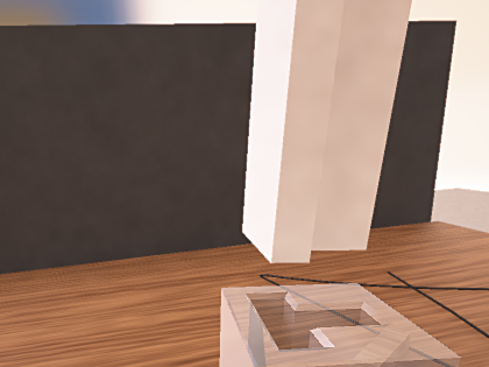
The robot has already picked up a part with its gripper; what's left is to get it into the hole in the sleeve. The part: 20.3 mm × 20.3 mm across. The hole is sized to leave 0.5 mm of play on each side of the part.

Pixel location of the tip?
(306, 244)
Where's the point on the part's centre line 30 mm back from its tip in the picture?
(329, 68)
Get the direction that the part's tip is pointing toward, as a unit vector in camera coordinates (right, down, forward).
[-0.03, 0.94, 0.34]
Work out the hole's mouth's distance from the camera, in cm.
7.4 cm
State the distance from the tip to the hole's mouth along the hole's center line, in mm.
12 mm
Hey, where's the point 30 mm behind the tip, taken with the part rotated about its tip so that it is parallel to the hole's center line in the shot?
(323, 69)
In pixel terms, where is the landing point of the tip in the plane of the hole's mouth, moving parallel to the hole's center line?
(301, 302)
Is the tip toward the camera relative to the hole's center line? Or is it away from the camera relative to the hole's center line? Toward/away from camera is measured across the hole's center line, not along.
Away
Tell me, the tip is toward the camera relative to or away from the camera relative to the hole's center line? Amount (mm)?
Away, 5 mm
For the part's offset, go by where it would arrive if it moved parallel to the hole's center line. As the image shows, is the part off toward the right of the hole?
No
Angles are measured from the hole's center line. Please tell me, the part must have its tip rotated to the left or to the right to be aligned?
To the right.
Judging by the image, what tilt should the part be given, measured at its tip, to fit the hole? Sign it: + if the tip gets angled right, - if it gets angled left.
2°
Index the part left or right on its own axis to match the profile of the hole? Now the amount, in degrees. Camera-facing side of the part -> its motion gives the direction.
Left, 1 deg
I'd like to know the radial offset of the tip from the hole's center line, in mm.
6 mm
